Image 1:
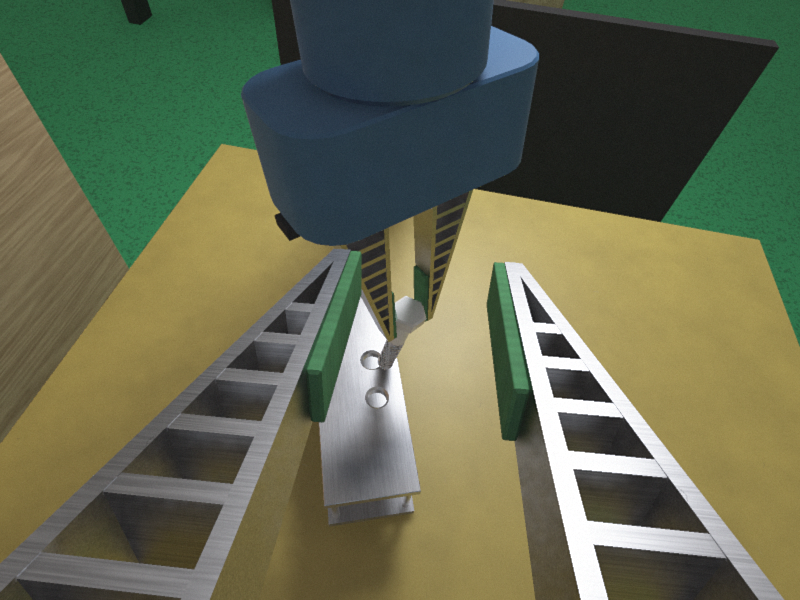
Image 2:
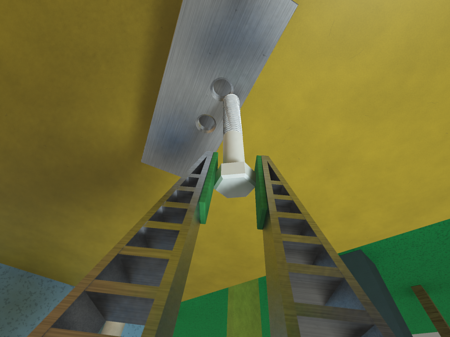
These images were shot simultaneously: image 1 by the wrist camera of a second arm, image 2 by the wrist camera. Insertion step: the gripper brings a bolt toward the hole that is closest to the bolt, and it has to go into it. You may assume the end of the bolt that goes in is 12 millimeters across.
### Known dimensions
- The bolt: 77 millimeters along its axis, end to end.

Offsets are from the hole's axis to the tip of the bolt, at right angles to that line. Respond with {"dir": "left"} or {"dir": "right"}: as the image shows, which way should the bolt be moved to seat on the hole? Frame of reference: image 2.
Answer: {"dir": "left"}
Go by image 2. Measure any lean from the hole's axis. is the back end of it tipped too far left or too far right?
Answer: right
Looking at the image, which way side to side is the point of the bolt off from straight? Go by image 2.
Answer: Left
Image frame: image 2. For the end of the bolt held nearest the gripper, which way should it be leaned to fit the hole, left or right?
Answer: left
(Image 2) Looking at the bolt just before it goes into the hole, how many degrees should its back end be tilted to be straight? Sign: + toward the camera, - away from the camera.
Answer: +9.7°
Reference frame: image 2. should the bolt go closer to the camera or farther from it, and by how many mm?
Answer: closer to the camera, 6.4 mm
